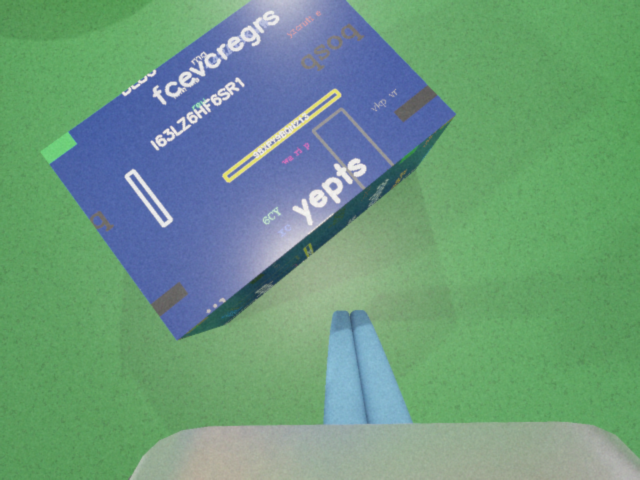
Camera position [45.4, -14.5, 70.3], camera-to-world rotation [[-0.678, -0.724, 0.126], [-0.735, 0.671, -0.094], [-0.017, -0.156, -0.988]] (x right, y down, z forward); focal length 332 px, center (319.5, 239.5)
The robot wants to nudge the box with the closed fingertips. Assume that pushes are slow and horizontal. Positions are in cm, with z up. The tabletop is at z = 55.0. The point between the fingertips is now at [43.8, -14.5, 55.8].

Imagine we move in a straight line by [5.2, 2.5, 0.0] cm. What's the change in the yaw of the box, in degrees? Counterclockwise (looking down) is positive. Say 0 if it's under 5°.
-20

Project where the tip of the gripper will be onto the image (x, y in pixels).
[227, 269]

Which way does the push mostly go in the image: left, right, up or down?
left

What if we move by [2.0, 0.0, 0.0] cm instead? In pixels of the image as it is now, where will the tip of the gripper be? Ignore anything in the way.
[317, 285]
